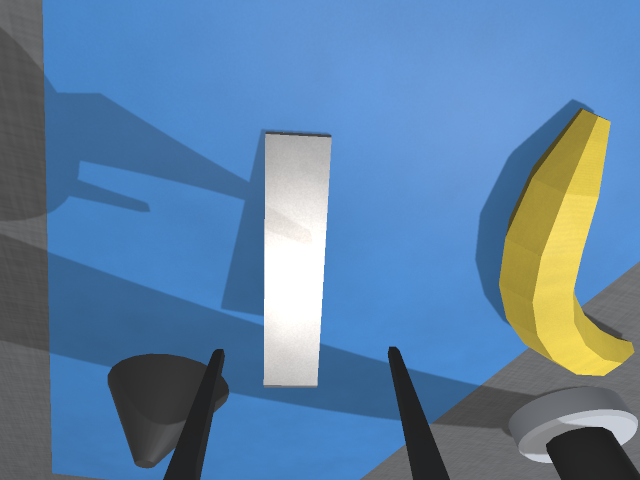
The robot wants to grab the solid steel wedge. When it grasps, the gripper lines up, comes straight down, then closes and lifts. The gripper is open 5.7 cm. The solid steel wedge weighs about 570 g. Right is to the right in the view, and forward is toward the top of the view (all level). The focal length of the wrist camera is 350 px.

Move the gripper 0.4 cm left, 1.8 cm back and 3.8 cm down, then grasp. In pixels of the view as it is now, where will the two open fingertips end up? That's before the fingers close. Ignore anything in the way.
[236, 304] and [359, 303]

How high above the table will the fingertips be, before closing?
2.8 cm

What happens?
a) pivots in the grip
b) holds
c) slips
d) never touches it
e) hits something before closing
b

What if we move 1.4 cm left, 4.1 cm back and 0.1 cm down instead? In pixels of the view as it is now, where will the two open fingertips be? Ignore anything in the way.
[206, 410] and [342, 408]

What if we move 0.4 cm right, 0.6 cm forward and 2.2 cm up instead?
[221, 407] and [419, 403]

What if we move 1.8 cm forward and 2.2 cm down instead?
[227, 270] and [383, 269]

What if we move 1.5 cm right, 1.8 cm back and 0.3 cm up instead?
[271, 387] and [424, 384]

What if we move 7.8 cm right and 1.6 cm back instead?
[438, 372] and [585, 369]

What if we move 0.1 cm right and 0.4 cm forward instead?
[225, 345] and [392, 343]
